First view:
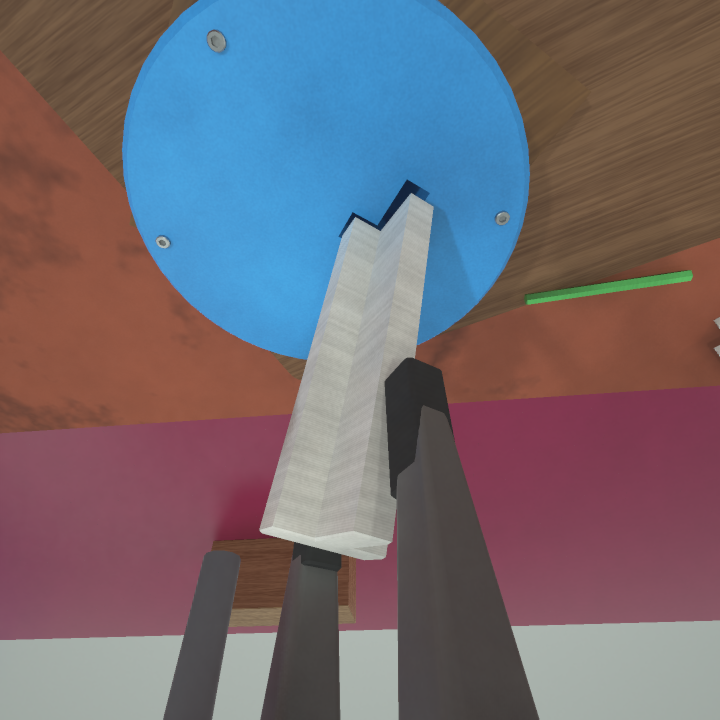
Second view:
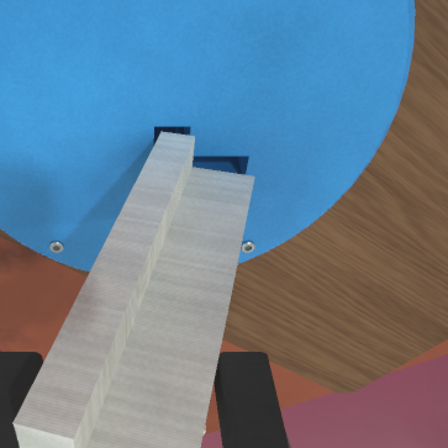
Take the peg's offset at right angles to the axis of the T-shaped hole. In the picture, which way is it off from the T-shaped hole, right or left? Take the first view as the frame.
right
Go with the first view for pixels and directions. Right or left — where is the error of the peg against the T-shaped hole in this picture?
Right
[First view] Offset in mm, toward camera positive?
0.6 mm
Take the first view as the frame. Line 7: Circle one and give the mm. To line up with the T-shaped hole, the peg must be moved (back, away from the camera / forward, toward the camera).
Back, away from the camera, 0.6 mm
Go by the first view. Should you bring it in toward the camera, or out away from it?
Out away from it
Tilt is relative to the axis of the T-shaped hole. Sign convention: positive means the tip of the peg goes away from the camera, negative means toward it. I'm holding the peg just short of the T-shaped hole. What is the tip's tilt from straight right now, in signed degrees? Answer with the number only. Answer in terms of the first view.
-11
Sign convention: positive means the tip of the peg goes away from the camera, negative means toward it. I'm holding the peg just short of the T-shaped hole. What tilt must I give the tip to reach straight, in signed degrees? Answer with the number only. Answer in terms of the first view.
11
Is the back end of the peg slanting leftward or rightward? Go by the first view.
It slants leftward.
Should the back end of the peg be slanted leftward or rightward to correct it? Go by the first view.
It should be slanted rightward.
